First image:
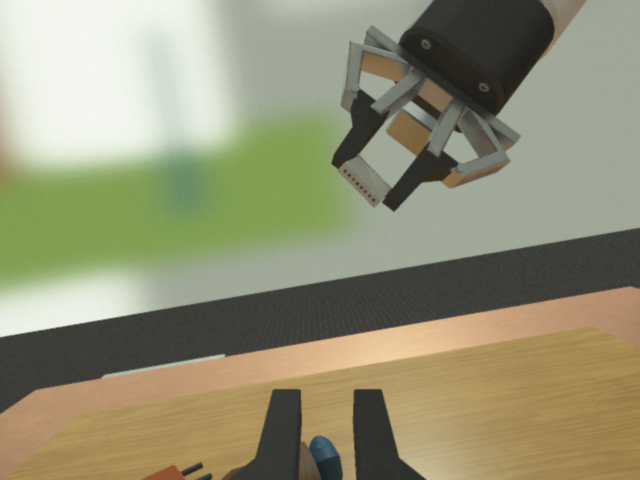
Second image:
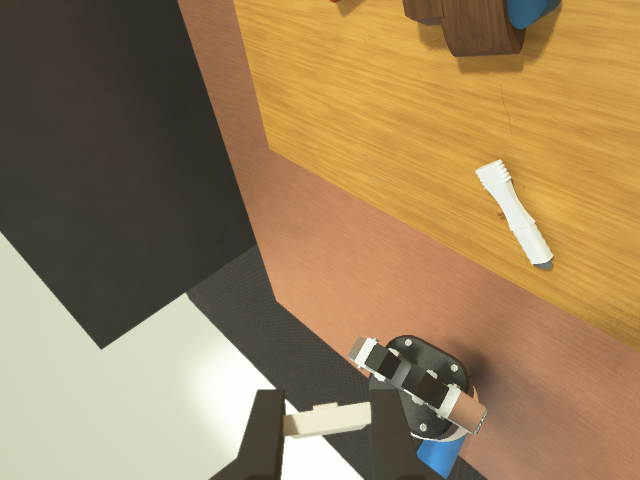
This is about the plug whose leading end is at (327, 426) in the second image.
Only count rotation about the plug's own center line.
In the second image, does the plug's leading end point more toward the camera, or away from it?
Away

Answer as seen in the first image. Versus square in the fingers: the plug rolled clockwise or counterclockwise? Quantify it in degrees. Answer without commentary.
Clockwise, 8°
